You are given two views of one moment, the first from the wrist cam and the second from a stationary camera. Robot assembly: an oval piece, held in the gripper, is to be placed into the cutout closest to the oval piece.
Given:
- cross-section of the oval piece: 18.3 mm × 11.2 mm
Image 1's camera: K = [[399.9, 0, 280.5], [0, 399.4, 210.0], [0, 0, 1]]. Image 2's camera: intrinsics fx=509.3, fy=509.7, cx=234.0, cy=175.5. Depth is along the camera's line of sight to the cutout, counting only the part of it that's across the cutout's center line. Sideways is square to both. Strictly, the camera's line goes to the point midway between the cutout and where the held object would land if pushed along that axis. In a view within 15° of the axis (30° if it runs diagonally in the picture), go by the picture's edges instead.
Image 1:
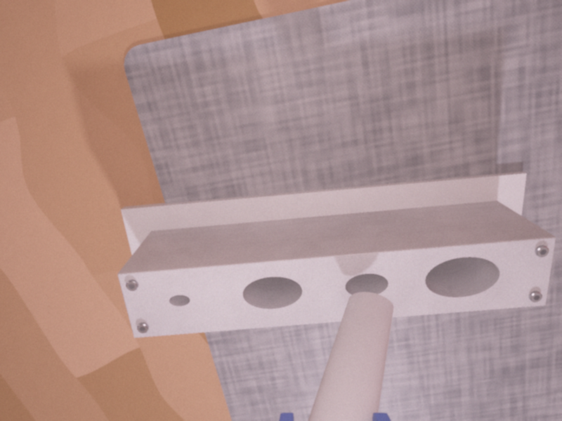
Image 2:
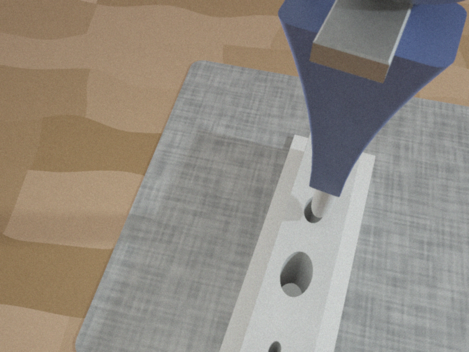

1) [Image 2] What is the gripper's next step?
Tilt the oval piece's rear end 19° away from the camera, pivoting on its tip. Turn it 5° counterclockwise, as seen from its rear end. Move the oval piece 3.1 mm left. Then guide it straight in.
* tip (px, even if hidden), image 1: [371, 302]
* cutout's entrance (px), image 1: [366, 285]
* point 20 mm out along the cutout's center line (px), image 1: [377, 312]
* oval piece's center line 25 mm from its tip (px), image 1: [361, 341]
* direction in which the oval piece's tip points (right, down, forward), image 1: [0.33, -0.35, 0.87]
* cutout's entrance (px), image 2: [314, 209]
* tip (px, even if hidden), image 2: [322, 202]
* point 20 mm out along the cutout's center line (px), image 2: [320, 188]
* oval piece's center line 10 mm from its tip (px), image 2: [324, 197]
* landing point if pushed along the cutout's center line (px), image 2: [320, 210]
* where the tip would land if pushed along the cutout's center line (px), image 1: [366, 291]
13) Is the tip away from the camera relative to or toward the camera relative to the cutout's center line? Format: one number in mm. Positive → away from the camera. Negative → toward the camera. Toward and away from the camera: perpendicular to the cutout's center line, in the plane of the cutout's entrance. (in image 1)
2.9
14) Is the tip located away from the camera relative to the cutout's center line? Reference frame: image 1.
yes
